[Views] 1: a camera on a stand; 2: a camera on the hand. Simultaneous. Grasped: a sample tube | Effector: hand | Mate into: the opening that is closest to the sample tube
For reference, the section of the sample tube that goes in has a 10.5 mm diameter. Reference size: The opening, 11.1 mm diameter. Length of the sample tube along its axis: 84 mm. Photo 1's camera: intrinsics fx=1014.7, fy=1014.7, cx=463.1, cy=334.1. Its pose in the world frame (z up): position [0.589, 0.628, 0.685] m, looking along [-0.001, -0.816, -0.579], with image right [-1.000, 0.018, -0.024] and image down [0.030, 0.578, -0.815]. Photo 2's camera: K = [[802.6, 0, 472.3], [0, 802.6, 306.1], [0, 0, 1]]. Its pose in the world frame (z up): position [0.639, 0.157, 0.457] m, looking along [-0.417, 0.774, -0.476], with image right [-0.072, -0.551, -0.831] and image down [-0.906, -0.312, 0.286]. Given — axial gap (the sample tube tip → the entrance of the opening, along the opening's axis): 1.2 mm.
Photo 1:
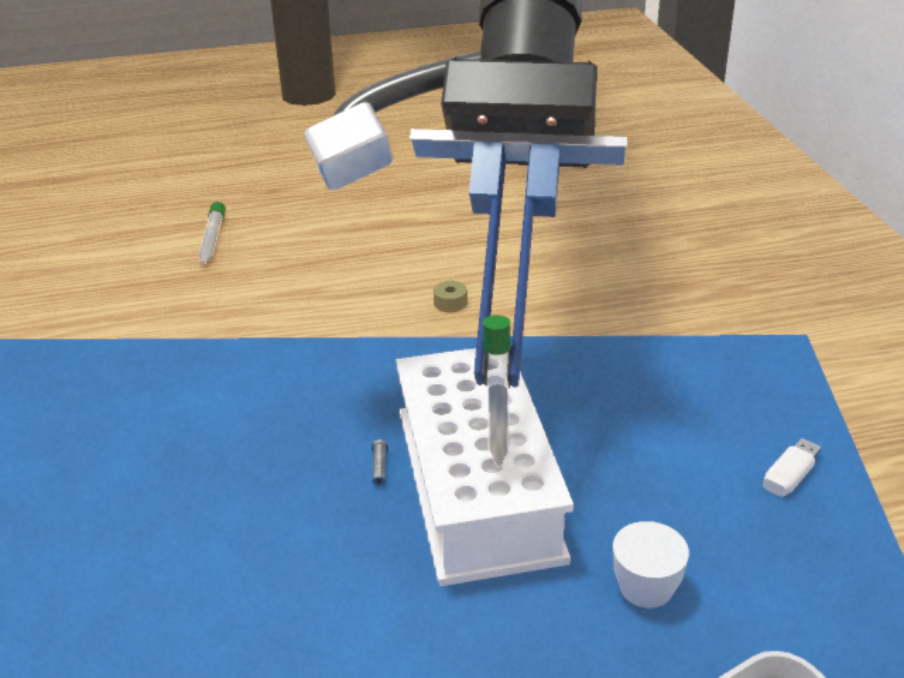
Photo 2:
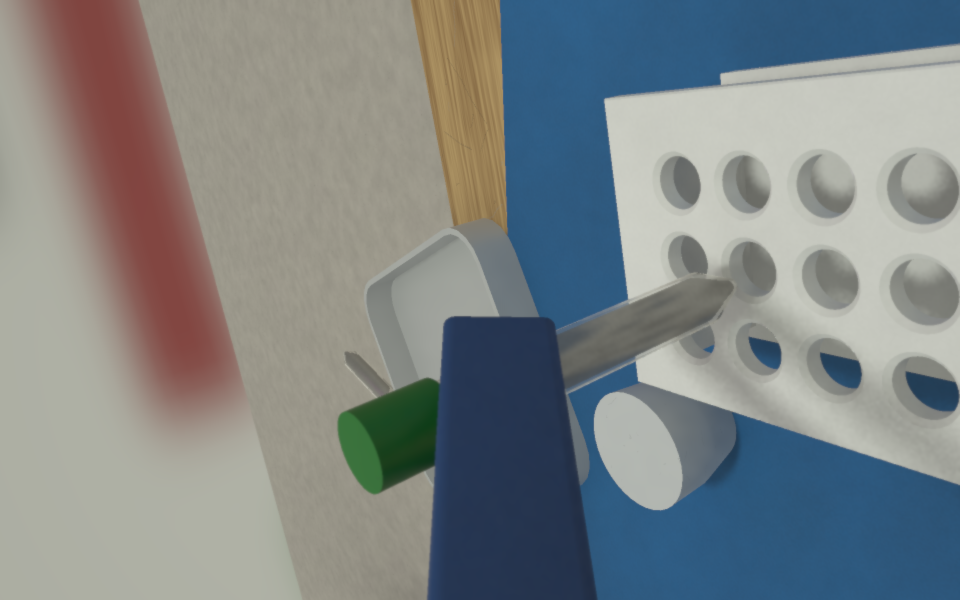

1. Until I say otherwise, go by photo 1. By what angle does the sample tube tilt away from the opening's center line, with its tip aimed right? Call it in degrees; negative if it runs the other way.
+1

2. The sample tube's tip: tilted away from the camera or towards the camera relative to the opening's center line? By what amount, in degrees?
towards, 3 degrees

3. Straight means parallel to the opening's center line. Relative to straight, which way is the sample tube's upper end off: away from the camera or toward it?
Its upper end is off away from the camera.

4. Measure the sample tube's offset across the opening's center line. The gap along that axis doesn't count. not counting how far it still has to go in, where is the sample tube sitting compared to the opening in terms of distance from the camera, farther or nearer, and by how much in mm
nearer, 2.6 mm
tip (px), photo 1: (499, 465)
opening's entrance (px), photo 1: (492, 464)
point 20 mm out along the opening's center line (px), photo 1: (491, 433)
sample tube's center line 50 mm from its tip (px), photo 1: (497, 383)
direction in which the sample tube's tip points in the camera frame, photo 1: [0.03, 0.85, 0.53]
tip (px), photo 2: (731, 284)
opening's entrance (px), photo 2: (748, 270)
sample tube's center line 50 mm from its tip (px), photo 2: (540, 371)
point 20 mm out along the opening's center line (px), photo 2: (674, 300)
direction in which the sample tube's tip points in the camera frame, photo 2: [0.80, -0.30, 0.53]
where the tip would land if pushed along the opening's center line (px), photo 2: (735, 283)
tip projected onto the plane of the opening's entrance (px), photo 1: (499, 467)
